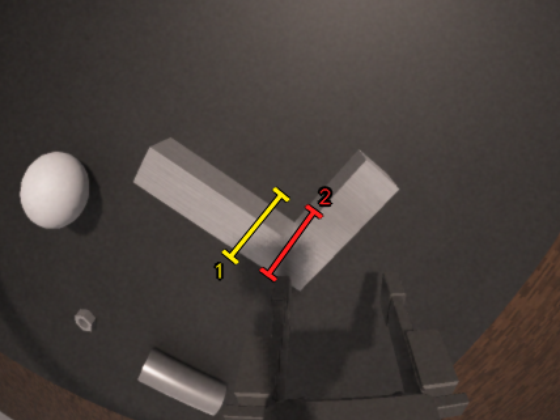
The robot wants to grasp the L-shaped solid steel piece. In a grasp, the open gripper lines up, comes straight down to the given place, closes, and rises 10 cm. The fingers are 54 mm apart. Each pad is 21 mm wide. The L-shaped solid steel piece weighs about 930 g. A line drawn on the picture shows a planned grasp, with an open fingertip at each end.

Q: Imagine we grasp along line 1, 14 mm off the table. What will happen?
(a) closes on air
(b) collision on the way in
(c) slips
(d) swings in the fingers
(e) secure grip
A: e
